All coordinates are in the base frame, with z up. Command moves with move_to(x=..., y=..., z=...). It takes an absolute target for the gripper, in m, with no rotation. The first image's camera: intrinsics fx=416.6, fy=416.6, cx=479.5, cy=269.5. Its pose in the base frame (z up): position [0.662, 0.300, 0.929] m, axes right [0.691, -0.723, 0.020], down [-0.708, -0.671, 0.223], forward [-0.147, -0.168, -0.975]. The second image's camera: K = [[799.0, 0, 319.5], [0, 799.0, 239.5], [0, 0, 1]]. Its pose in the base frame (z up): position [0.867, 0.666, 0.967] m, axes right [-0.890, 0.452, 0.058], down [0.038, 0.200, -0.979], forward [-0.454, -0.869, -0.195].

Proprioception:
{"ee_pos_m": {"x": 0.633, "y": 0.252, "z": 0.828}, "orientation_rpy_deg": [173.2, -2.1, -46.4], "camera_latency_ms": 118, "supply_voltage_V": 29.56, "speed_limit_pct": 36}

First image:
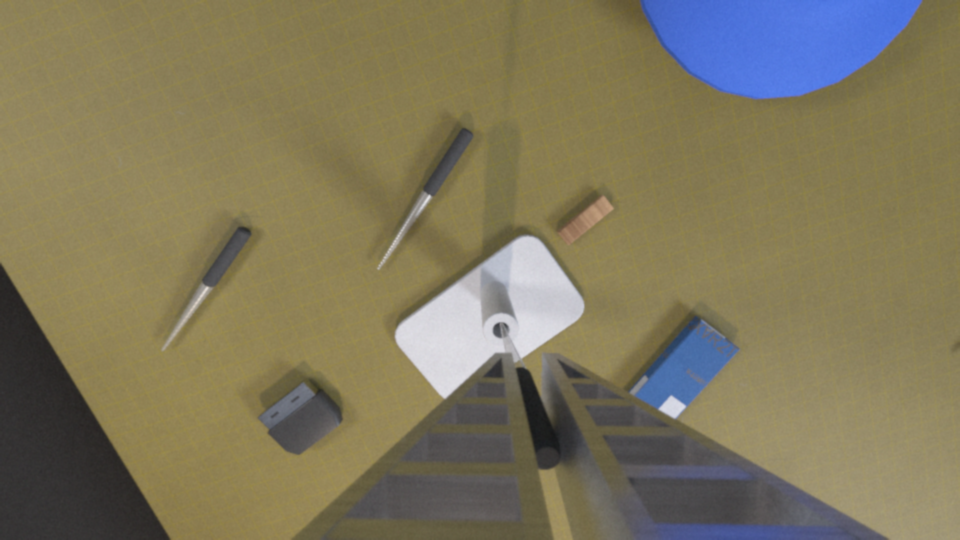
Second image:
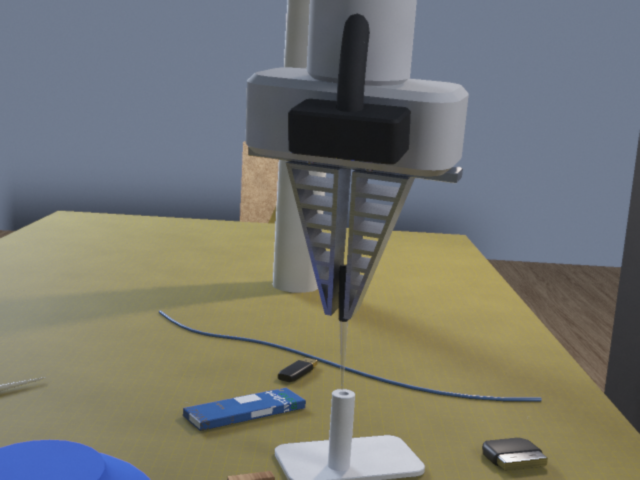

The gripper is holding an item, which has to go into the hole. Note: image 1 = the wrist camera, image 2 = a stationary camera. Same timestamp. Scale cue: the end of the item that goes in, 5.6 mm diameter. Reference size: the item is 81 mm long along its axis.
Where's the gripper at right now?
{"x": 0.633, "y": 0.252, "z": 0.828}
